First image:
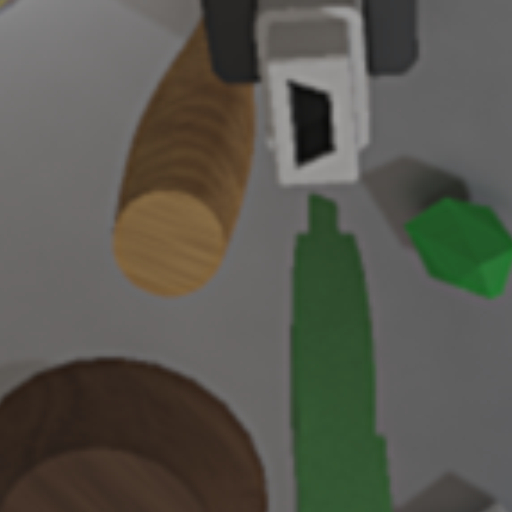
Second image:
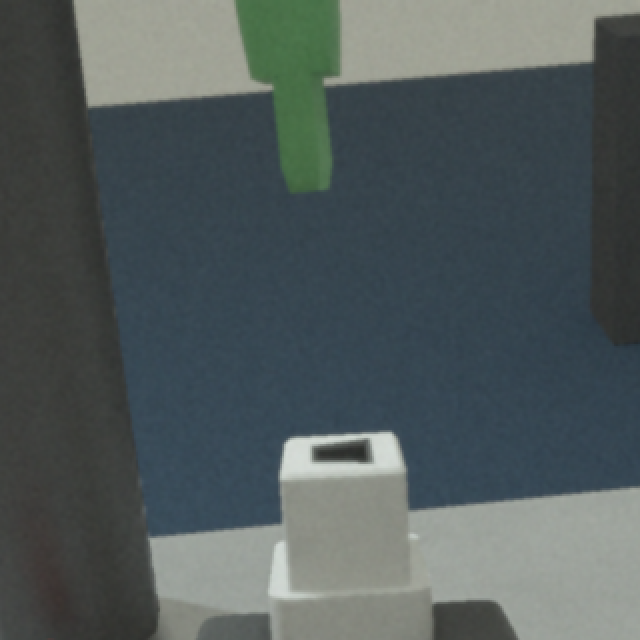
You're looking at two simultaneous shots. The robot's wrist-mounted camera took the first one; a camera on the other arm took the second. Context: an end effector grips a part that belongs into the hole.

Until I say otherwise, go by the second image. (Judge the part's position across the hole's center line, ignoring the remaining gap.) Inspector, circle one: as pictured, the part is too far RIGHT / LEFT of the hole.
Left
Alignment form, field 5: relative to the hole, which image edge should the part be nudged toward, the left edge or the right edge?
Right edge
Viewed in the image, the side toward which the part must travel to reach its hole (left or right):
Right
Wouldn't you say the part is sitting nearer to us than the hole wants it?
Yes
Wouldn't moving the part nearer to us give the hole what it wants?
No
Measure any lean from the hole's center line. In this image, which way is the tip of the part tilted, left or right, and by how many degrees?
Right, 3 degrees
